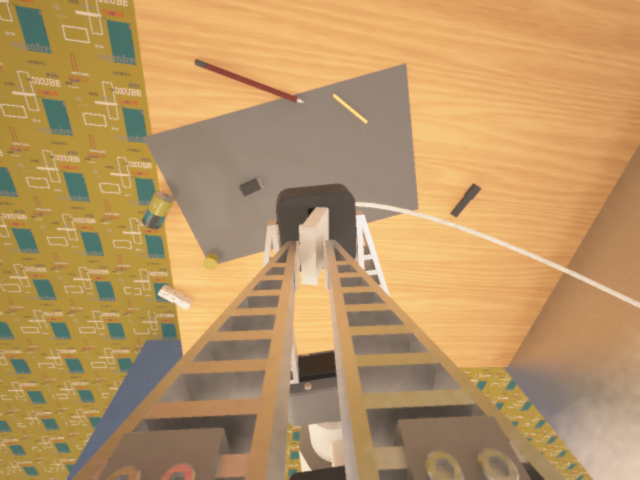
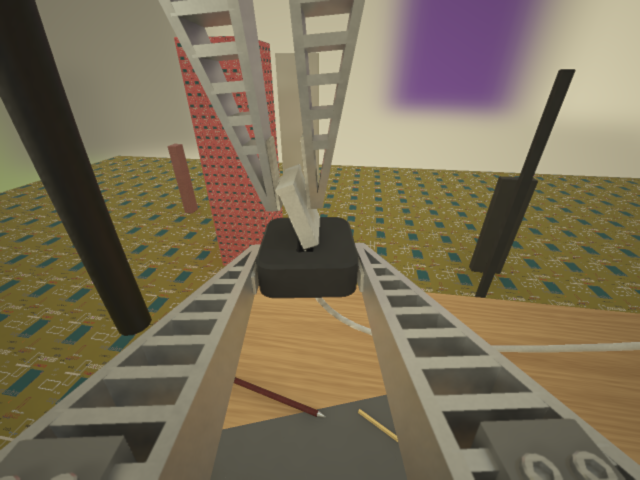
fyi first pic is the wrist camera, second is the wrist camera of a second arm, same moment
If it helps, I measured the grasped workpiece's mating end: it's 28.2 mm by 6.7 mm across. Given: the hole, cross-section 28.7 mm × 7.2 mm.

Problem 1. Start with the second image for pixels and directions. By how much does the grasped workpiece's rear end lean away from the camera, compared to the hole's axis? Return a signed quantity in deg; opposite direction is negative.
1
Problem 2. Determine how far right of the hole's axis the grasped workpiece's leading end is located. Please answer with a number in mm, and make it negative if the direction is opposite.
3
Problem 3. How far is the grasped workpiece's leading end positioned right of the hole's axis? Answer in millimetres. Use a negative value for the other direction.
3
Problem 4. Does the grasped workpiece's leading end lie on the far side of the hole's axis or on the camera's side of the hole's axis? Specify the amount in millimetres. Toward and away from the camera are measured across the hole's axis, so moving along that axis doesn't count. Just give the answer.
far side, 1 mm
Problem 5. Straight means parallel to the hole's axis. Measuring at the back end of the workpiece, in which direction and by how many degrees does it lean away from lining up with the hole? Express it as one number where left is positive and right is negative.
+20°
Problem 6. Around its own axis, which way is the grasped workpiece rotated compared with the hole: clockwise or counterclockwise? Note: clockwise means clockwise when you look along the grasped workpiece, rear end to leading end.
clockwise
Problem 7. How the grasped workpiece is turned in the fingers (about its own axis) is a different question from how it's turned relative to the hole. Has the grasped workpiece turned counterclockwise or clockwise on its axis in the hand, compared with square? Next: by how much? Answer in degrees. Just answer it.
0°
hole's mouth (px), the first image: (316, 232)
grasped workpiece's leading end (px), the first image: (322, 232)
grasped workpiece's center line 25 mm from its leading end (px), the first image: (309, 254)
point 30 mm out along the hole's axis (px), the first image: (322, 260)
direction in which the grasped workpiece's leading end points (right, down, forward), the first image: [0.24, -0.43, 0.87]
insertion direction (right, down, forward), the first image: [-0.11, -0.43, 0.89]
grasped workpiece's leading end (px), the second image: (312, 231)
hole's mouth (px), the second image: (305, 235)
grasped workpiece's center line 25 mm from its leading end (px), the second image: (291, 182)
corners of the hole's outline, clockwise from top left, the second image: (299, 222), (313, 222), (313, 252), (296, 252)
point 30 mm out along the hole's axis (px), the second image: (303, 171)
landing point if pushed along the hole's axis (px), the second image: (312, 234)
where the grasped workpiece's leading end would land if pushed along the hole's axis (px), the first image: (322, 230)
